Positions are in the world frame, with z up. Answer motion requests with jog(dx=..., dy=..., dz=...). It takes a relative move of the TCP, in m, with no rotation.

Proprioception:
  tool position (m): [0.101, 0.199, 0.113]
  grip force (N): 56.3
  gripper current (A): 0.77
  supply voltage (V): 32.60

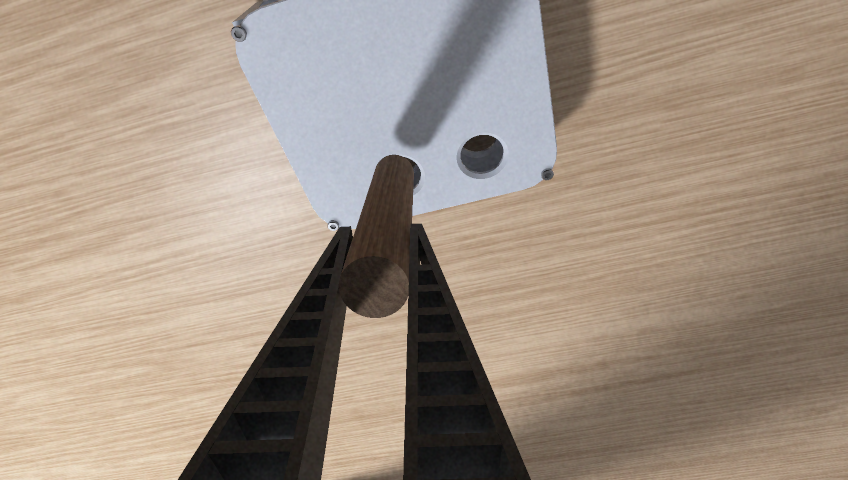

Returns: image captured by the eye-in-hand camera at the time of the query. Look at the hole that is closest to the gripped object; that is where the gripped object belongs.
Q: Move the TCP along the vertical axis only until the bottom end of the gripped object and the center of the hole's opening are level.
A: jog(dx=0.000, dy=0.000, dz=-0.014)
